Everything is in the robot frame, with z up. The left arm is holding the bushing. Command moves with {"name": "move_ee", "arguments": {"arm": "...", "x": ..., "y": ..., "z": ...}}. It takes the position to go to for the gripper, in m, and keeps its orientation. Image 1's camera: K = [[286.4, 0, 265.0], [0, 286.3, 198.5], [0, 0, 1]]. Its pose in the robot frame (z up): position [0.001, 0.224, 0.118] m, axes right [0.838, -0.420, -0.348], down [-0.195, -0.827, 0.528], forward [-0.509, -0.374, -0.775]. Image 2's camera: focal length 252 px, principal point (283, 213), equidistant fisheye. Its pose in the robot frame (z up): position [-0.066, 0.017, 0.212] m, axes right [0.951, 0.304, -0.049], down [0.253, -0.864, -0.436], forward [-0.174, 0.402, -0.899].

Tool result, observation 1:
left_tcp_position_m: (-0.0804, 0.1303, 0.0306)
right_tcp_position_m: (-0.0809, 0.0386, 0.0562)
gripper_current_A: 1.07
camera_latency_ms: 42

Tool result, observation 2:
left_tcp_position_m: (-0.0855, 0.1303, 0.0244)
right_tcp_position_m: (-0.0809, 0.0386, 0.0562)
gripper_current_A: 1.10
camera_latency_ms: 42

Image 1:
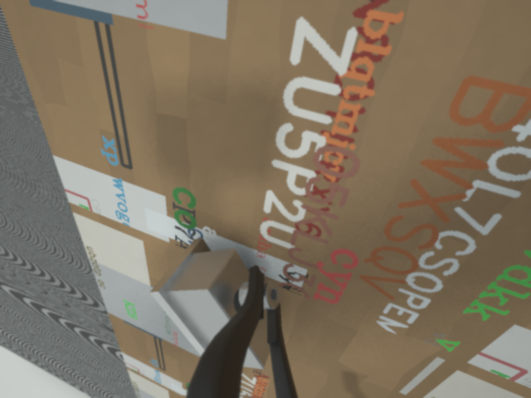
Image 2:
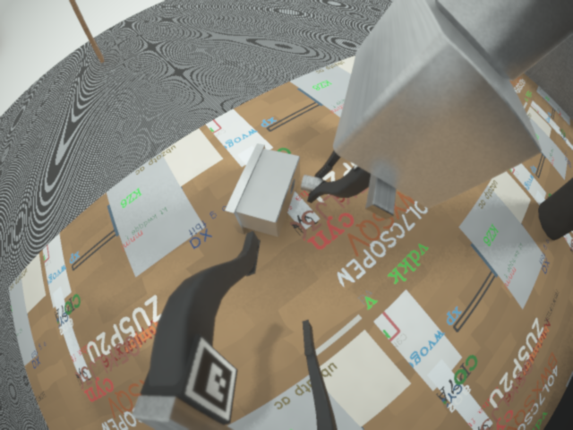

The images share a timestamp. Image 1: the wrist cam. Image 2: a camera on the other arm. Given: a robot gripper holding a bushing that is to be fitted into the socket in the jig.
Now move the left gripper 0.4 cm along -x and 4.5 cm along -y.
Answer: {"name": "move_ee", "arguments": {"arm": "left", "x": -0.0895, "y": 0.0853, "z": 0.0244}}
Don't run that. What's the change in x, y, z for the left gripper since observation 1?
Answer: (-0.0051, 0.0000, -0.0062)
